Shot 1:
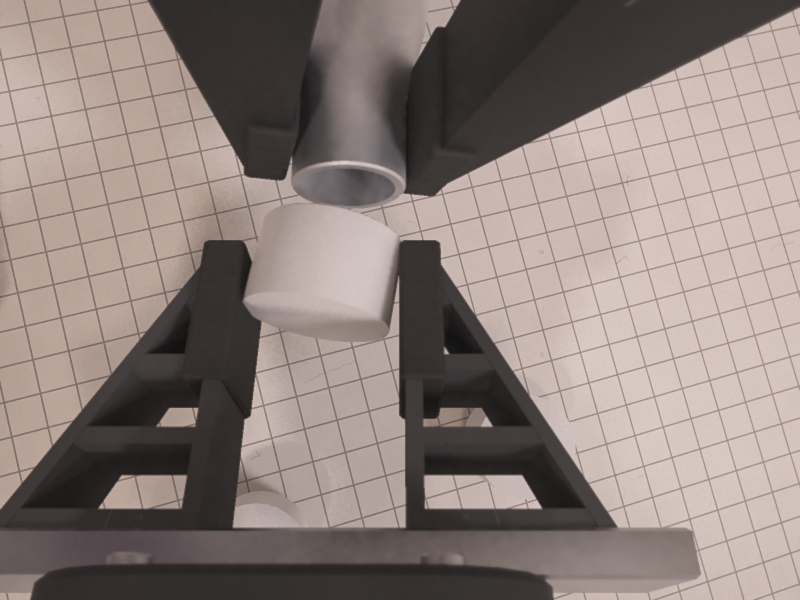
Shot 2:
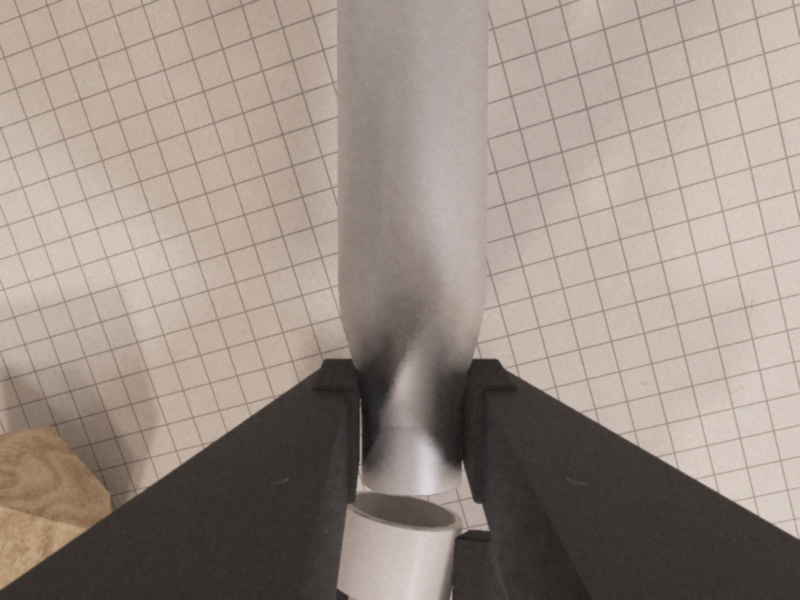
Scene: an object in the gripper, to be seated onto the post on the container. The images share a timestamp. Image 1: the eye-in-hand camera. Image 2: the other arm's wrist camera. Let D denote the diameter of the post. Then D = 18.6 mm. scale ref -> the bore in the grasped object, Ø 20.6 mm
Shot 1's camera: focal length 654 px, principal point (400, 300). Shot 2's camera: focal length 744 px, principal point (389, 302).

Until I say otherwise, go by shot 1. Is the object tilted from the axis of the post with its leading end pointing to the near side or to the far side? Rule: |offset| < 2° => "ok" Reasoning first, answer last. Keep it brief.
If it were straight, the object would be seen about 71° from end-on
It's seen about 67° from end-on
Its rear end leans 71 - 67 = 4° to the near side, so its leading end points to the far side
Answer: Far side
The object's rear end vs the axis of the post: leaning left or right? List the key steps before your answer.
Leading end at (333, 236)
10 mm back along its center line: (322, 292)
If it were straight, that would be at (332, 294)
The difference has a component of 10.1 px left
At about 6.18 px/mm, that's 10.1 / 6.18 = 1.6 mm
Its rear end leans asin(1.6 / 10) = 9° that way, so its leading end points right
Answer: Left
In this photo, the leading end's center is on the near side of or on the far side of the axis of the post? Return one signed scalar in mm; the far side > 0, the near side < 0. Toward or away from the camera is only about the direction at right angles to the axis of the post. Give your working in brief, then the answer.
Shot 1: leading end at (333, 236), post at (348, 188)
Shot 2: leading end at (403, 508), post at (411, 481)
Let g be the gap along the axis, d the offset away from shot 1's camera, and s the offset to the right in shot 1
s ≈ -2.3 mm
In shot 1 it looks 8.0 mm out along the axis: 0.92 g + 0.39 d = 8.0
In shot 2 it looks 5.1 mm out along the axis: 0.96 g - 0.28 d + 0.04 s = 5.1
Solving: g = 6.7 mm, d = 4.6 mm
Answer: +4.6
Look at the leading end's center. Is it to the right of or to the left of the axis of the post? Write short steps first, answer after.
Leading end at (333, 236), post at (348, 188)
Gap along the axis ≈ 6.8 mm
Pushed straight on, it lands at (334, 198)
Its miss has a component of 13.7 px left
Scale that way ≈ 6.03 px/mm
Offset = 13.7 / 6.03 = 2.3 mm
Answer: Left
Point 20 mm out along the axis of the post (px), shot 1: (346, 307)
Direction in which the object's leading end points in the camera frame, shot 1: [0.16, -0.93, 0.33]
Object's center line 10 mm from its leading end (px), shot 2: (393, 559)
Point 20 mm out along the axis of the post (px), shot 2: (411, 586)
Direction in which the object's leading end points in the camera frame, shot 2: [0.18, -0.98, 0.00]
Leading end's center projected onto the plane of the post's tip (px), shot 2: (403, 474)
